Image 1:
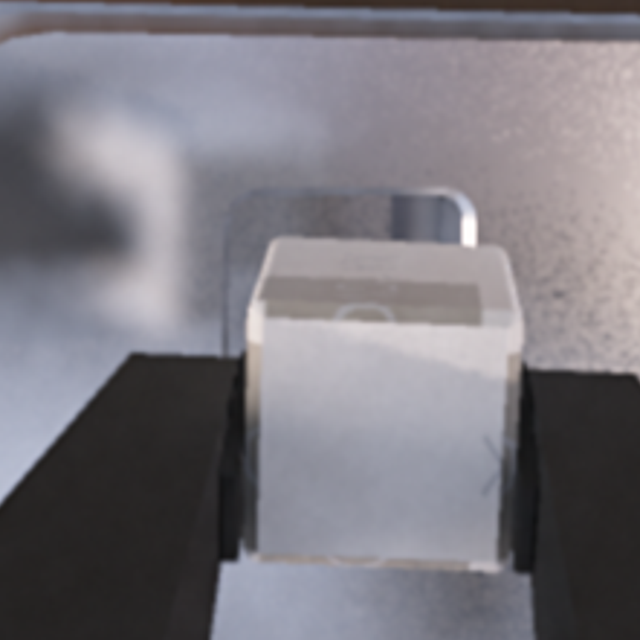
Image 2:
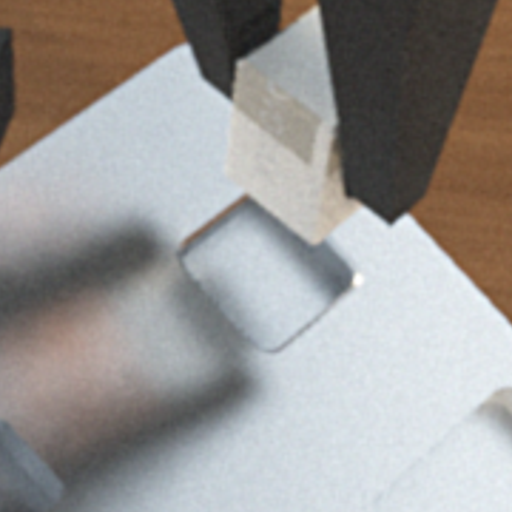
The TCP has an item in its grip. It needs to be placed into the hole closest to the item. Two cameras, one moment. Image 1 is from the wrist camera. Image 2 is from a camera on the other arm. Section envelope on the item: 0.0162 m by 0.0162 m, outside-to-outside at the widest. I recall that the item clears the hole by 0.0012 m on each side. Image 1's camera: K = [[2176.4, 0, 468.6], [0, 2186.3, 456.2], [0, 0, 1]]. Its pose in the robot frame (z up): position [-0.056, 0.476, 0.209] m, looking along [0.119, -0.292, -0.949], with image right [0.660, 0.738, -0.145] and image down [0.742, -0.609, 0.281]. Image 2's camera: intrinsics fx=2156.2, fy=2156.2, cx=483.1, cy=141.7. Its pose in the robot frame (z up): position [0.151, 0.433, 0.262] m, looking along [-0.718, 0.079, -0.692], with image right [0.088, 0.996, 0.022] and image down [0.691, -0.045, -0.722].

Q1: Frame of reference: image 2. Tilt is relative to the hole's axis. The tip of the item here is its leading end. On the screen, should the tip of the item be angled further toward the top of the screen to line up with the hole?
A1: Yes
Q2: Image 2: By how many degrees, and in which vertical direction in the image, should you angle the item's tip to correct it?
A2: 11.8° up
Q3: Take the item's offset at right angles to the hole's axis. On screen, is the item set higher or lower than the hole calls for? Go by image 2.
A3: higher
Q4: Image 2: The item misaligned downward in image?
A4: No
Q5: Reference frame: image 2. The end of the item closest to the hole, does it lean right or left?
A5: It leans right.
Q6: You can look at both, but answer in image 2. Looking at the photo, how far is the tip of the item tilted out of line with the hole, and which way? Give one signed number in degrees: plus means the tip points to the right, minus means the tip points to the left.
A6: 10.9°
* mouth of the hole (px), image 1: (348, 315)
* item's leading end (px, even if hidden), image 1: (384, 354)
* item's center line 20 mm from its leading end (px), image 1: (381, 430)
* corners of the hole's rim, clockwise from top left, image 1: (233, 197), (468, 196), (456, 426), (228, 435)
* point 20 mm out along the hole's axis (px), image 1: (421, 383)
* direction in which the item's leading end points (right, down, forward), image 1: [-0.03, -0.27, 0.96]
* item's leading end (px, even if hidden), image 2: (309, 180)
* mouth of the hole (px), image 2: (270, 264)
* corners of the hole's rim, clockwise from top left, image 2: (175, 252), (272, 178), (363, 276), (269, 354)
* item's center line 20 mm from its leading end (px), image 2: (327, 77)
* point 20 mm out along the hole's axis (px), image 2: (313, 201)
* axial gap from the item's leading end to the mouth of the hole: 19.6 mm
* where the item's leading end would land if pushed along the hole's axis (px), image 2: (268, 242)
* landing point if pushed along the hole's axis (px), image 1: (316, 291)
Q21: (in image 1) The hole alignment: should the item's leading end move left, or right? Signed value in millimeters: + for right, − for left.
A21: 2.5
